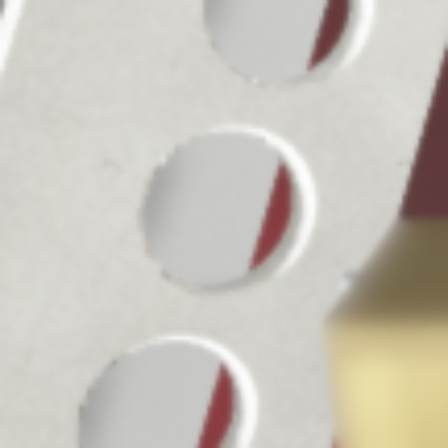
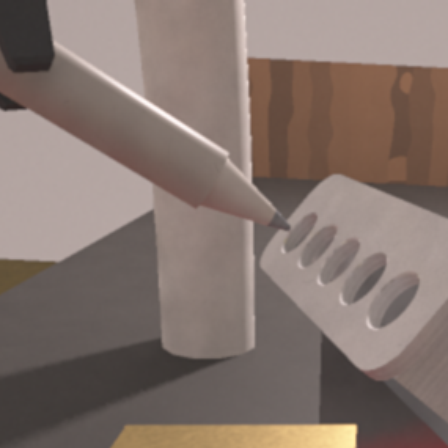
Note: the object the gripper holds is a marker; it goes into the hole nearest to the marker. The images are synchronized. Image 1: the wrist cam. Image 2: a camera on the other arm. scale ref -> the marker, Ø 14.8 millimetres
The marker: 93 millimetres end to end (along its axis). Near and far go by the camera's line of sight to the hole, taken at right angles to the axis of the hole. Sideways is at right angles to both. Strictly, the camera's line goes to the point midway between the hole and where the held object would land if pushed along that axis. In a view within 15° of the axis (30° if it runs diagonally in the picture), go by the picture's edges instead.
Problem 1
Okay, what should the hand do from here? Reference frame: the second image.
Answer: Swing the marker's rear end 9° toward the top of the picture and 4° toward the viewer, pivoting on its leading end. Shift the marker 2.7 mm toward the top of the picture and 1.8 mm toward the viewer. Then guide it straight in.
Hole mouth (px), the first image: [229, 212]
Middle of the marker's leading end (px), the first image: [347, 280]
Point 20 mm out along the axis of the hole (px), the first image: [315, 249]
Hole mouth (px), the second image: [362, 278]
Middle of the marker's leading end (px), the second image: [289, 228]
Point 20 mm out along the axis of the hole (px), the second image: [305, 227]
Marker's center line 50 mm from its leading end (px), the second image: [92, 107]
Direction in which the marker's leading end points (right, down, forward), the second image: [0.80, 0.45, 0.40]
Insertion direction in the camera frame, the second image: [0.68, 0.55, 0.49]
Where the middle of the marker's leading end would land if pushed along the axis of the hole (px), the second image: [353, 284]
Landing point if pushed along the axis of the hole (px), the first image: [250, 236]
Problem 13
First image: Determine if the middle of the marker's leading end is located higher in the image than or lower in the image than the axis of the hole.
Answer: Lower
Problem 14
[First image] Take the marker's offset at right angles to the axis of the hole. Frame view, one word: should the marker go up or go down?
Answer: up
